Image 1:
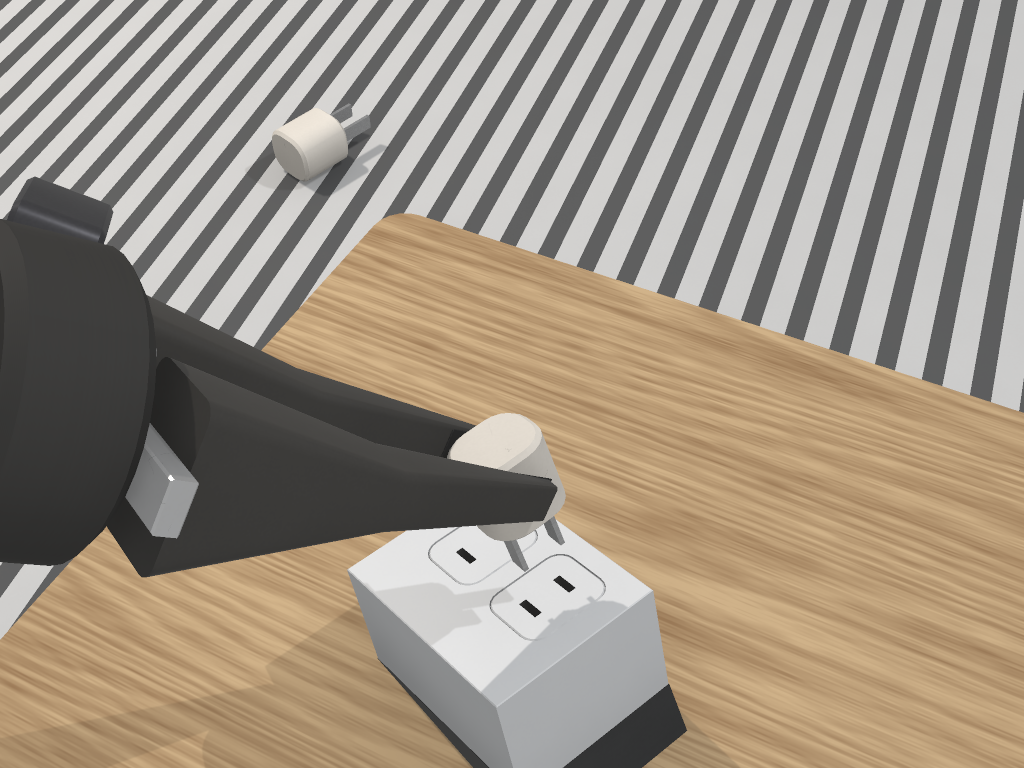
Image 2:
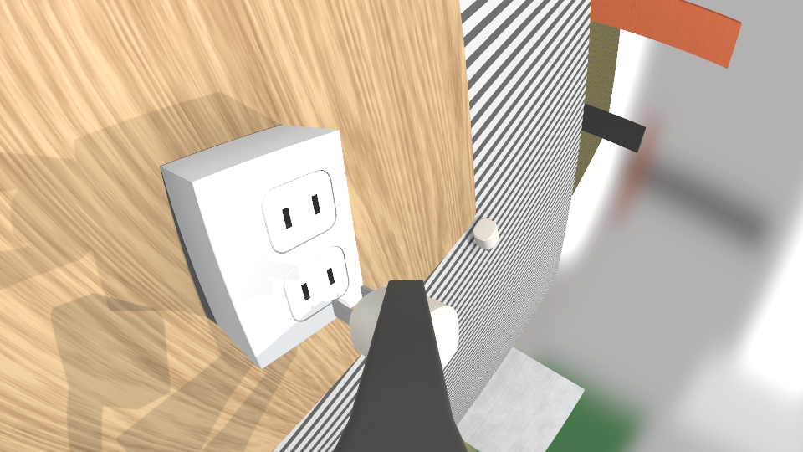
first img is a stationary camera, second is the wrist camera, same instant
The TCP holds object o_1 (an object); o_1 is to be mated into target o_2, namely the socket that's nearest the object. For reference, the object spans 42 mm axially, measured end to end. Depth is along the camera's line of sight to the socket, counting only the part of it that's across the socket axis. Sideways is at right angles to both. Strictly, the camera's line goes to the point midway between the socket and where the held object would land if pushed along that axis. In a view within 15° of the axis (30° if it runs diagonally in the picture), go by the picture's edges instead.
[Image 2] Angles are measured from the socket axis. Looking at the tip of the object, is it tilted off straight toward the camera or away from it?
Away

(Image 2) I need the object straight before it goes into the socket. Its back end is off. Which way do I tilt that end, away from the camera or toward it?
Away from the camera.

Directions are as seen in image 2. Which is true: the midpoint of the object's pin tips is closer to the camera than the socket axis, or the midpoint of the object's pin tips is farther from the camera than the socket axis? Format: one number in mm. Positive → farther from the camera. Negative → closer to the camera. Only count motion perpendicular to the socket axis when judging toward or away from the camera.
+0.4

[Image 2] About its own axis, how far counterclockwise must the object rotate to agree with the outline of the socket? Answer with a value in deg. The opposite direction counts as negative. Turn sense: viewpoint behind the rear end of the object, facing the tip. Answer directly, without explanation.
+4

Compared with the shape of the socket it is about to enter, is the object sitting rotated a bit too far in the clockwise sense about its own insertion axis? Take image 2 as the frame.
Yes
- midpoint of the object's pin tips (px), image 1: (539, 552)
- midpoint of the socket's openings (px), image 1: (547, 596)
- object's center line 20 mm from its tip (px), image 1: (517, 501)
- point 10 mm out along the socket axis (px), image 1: (541, 571)
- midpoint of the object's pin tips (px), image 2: (348, 299)
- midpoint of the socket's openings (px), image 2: (318, 284)
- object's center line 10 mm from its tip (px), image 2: (365, 309)
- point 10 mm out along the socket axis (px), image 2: (334, 293)
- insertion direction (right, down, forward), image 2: [-0.76, -0.24, 0.60]
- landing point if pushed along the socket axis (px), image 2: (319, 283)
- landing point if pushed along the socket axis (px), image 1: (548, 595)

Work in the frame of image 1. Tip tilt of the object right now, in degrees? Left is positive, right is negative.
-8°

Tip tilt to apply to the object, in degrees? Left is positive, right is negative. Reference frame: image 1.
+8°
